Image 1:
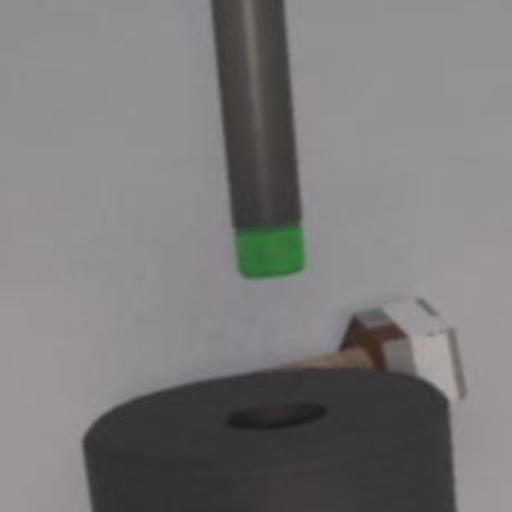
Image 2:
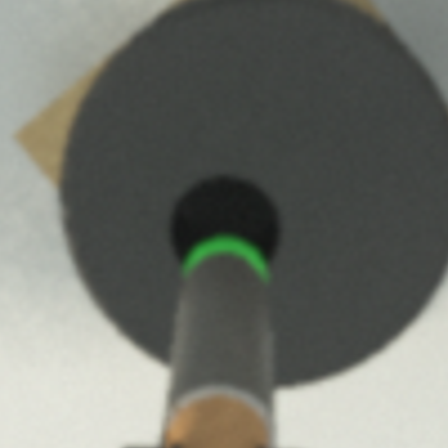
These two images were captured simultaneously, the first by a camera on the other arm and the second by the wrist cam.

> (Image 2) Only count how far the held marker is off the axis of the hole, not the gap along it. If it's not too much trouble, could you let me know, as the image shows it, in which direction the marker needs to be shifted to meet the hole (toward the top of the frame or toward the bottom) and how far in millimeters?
Toward the top of the frame, 1.7 mm
